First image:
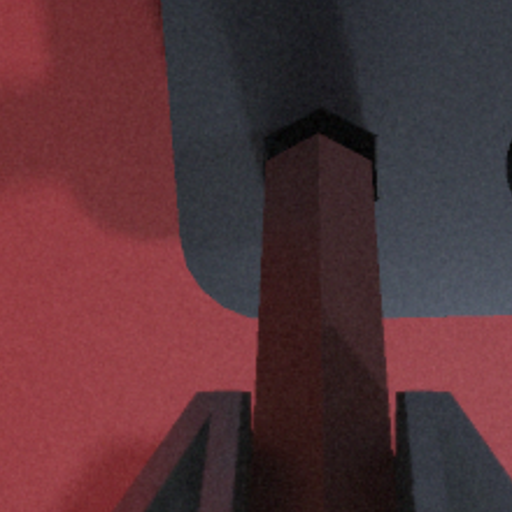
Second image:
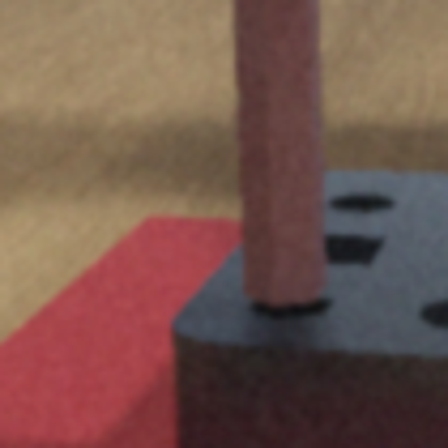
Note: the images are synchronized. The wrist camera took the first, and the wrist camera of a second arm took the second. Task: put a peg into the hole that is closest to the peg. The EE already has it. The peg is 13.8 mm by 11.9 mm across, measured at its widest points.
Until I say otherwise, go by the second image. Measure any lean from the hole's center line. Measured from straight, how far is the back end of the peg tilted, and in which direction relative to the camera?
2°, toward the camera

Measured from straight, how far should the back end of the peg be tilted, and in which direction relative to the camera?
2°, away from the camera

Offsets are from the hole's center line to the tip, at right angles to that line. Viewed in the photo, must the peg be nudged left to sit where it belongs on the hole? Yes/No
No

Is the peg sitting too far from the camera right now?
No
